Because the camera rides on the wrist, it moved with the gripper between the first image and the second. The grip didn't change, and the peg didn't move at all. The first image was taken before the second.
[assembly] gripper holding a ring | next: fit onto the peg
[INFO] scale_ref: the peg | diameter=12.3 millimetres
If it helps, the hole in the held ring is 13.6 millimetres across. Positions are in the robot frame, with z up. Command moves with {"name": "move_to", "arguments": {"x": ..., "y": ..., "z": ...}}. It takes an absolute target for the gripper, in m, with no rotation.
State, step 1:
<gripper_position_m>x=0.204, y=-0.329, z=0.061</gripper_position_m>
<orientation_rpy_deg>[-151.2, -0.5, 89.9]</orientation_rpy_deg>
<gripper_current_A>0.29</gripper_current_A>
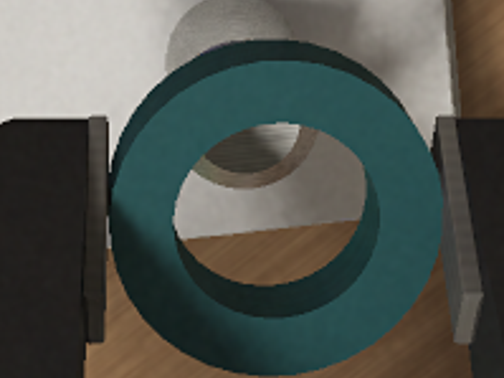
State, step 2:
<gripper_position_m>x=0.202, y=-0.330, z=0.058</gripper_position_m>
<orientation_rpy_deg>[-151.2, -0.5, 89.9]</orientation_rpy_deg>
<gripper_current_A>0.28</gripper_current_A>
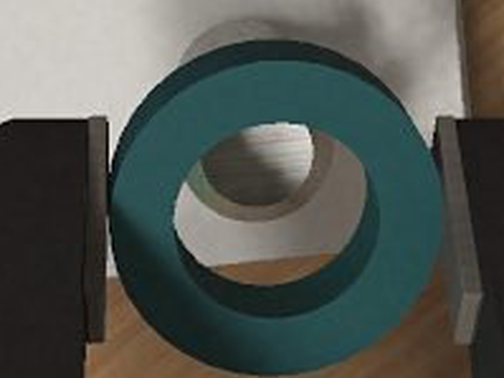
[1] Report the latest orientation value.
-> [-151.2, -0.5, 89.9]

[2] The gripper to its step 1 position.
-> {"name": "move_to", "arguments": {"x": 0.204, "y": -0.329, "z": 0.061}}
